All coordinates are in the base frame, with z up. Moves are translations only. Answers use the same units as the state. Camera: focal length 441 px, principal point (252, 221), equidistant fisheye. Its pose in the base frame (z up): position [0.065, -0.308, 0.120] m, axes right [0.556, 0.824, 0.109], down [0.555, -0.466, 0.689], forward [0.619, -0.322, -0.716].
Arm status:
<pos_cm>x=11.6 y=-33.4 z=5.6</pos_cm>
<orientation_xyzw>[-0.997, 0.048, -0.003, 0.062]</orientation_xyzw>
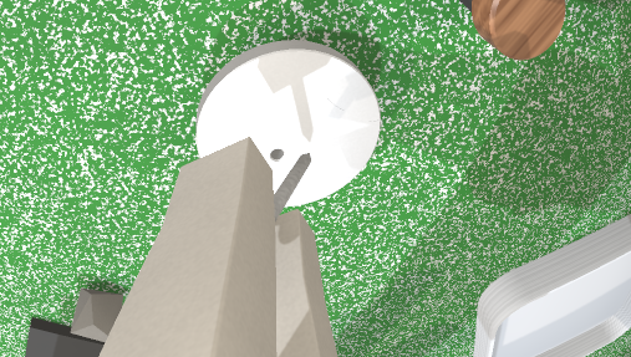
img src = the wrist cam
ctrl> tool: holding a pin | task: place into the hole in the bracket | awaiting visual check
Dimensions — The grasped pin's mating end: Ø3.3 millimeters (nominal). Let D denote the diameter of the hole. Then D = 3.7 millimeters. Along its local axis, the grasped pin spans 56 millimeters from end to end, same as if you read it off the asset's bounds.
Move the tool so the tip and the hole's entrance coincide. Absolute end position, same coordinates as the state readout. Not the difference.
x=11.3 y=-34.2 z=5.3
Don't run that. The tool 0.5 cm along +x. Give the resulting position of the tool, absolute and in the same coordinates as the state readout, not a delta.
x=12.1 y=-33.4 z=5.6
